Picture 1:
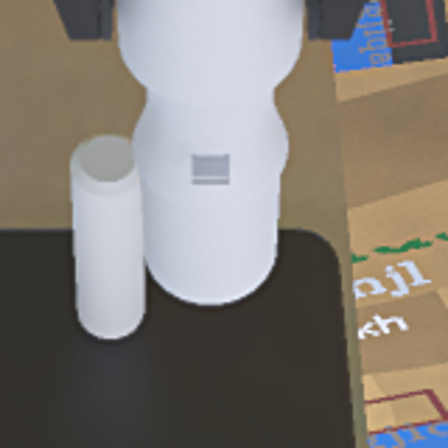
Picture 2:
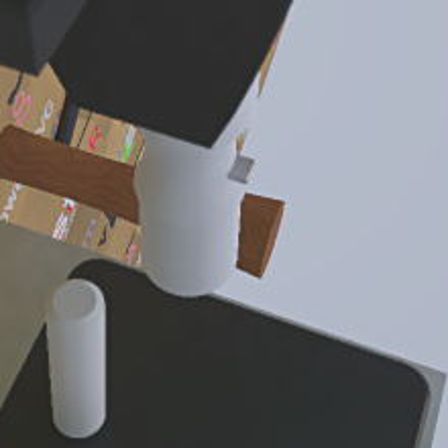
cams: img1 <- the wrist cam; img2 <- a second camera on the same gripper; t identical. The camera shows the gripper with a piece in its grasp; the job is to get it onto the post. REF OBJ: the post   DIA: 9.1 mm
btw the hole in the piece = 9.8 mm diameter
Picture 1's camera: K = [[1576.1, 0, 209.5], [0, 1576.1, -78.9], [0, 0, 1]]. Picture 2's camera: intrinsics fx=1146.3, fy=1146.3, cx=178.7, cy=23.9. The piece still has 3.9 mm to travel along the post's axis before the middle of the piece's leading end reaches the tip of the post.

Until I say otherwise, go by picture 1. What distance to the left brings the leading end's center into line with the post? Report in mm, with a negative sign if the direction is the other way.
+12.1
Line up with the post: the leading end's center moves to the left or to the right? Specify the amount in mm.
left, 12.1 mm
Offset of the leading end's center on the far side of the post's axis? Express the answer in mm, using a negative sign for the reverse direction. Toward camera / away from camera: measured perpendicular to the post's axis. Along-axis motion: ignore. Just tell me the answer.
-13.9
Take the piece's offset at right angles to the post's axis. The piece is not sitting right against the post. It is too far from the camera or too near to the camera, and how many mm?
Too near to the camera, by 13.9 mm.
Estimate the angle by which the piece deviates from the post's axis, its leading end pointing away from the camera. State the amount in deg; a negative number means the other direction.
-2
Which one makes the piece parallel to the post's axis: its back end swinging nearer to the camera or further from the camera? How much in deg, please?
nearer, 2°
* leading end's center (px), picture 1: [210, 246]
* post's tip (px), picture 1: [107, 158]
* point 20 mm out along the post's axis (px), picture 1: [106, 58]
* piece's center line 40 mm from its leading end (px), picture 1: [210, 16]
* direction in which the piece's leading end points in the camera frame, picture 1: [0.00, 0.69, 0.72]
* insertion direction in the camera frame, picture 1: [-0.04, 0.66, 0.75]
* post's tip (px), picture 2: [74, 300]
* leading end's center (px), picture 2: [189, 254]
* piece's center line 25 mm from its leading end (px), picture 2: [190, 157]
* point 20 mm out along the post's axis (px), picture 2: [71, 224]
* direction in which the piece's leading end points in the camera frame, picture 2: [0.00, 0.69, 0.72]
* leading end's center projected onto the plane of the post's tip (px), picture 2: [187, 268]
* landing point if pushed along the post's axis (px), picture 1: [208, 264]
